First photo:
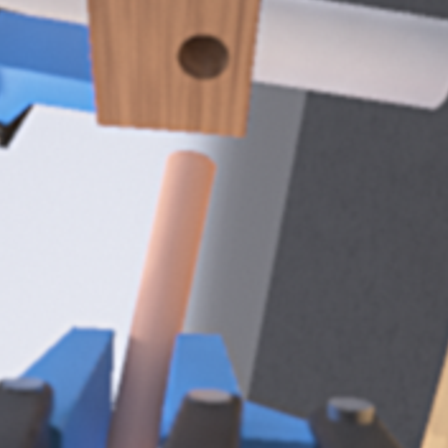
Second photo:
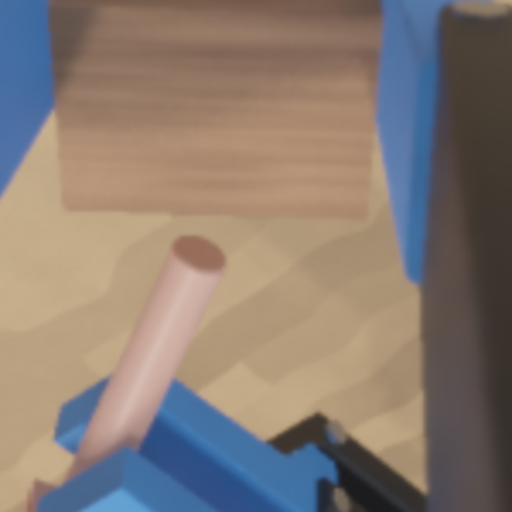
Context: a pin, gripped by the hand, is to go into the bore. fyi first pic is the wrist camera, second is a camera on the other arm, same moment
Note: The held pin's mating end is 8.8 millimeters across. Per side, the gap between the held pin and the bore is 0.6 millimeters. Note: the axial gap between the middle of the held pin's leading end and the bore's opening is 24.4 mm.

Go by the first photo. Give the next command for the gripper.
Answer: Swing the pin's tail end 4 degrees right and 22 degrees closer to the camera, pivoting on its leading end. Move the pin 0.5 mm left and 3.1 mm closer to the camera. Then guide it straight in.
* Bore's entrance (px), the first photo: (203, 57)
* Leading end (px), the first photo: (191, 161)
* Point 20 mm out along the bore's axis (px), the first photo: (193, 129)
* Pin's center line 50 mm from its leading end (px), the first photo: (132, 440)
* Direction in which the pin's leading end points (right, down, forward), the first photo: [0.20, -0.96, 0.17]
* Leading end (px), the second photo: (201, 252)
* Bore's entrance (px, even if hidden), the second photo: (223, 116)
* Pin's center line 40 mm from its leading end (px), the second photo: (109, 445)
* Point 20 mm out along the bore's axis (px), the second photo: (222, 231)
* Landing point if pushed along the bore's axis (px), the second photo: (200, 114)
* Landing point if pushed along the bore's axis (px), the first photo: (204, 72)
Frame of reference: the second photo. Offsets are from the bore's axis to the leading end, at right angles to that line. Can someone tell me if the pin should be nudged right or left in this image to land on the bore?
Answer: It should be nudged right.
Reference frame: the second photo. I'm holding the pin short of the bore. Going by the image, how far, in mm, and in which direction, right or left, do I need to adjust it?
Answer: 3.1 mm, right
